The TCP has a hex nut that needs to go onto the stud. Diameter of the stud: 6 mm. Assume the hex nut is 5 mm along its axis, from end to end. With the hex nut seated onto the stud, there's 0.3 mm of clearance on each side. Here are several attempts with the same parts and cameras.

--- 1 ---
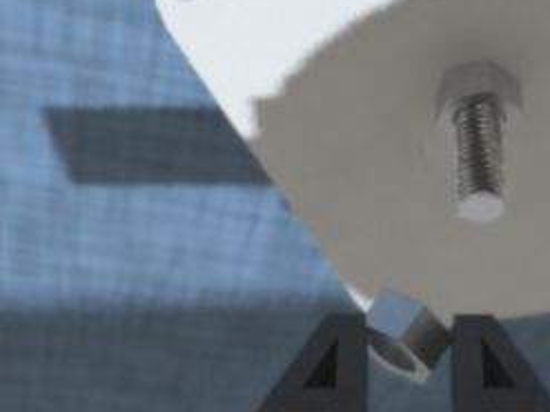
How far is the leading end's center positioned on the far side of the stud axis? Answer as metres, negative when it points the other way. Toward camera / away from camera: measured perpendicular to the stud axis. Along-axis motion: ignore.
-0.001

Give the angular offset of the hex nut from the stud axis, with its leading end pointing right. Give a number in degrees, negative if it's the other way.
33

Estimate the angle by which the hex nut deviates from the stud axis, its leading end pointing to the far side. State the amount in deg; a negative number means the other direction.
-4

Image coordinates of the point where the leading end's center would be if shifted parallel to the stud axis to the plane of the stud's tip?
[416, 207]

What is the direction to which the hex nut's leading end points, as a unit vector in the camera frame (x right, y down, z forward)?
[0.54, -0.77, 0.33]

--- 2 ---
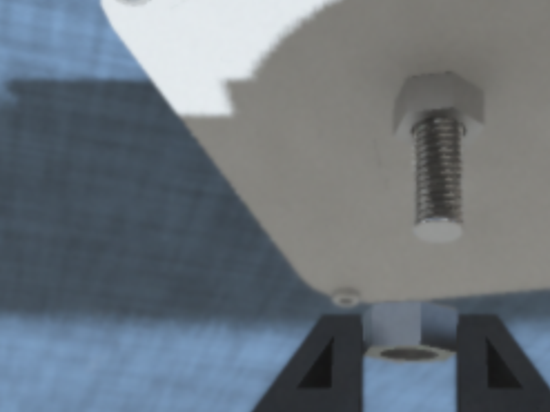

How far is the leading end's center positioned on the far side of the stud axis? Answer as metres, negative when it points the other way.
0.000

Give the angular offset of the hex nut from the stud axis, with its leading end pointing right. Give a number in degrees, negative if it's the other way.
1

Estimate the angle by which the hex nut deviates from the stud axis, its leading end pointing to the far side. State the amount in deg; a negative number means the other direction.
-10

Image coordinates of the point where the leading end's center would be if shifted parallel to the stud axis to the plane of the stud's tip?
[410, 234]

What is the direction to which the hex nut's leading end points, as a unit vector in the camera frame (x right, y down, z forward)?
[0.03, -0.98, 0.21]

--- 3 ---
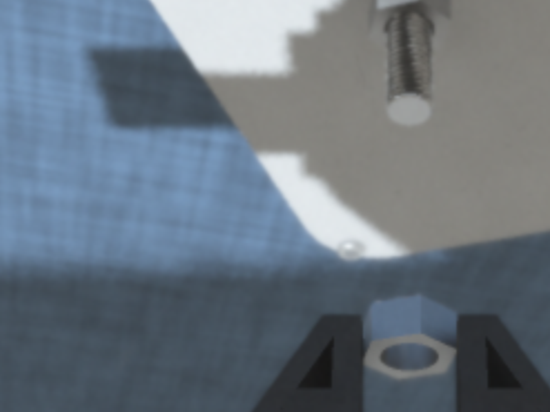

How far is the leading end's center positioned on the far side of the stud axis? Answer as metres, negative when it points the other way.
0.000

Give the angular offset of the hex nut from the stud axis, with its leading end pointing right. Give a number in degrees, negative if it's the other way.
0

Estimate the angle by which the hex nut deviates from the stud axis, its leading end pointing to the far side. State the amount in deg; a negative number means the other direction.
0

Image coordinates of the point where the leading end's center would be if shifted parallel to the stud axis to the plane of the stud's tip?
[409, 111]

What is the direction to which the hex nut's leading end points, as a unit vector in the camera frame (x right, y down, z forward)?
[0.00, -0.88, 0.48]

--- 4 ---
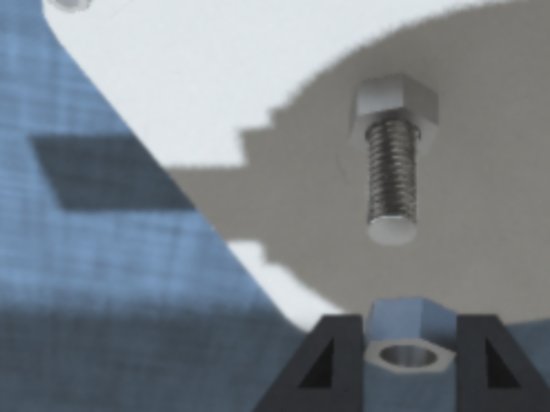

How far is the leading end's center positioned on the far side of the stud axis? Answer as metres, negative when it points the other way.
0.005

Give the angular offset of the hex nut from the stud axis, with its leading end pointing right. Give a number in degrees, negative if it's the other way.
4

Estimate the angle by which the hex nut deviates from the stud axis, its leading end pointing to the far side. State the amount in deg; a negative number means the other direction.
-5

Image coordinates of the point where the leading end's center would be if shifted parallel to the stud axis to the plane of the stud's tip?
[411, 256]

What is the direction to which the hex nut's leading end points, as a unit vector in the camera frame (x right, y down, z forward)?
[0.07, -0.92, 0.39]

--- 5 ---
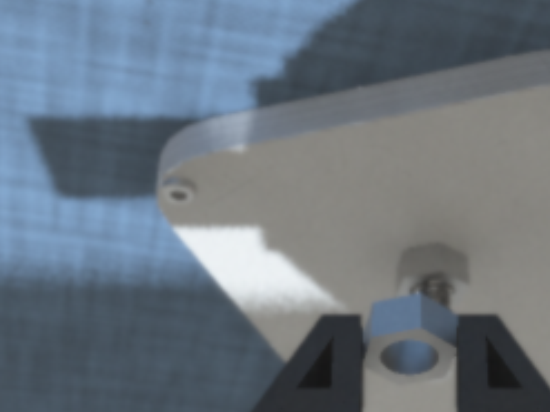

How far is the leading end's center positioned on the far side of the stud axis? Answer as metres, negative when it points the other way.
-0.033

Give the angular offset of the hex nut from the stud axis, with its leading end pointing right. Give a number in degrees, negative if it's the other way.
0

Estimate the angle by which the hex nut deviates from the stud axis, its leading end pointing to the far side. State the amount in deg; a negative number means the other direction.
8

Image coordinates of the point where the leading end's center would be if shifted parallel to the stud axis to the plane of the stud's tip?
[409, 244]

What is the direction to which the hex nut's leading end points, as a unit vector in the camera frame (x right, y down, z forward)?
[0.00, -0.80, 0.60]

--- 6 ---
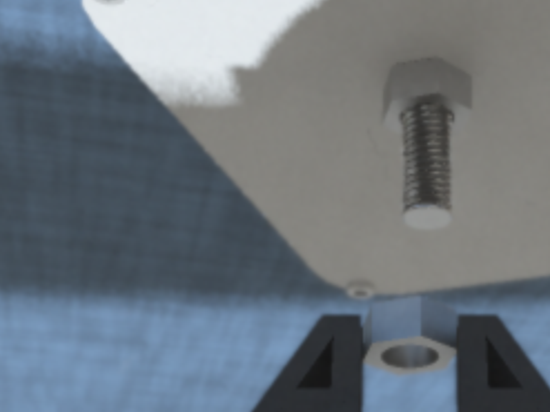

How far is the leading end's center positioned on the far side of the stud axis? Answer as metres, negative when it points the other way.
0.002

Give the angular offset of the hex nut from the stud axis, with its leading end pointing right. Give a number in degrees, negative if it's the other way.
-1

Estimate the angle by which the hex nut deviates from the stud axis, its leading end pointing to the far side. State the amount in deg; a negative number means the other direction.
3

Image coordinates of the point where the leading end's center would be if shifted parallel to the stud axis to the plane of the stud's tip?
[409, 227]

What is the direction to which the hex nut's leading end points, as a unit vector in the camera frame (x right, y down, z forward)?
[-0.01, -0.91, 0.41]
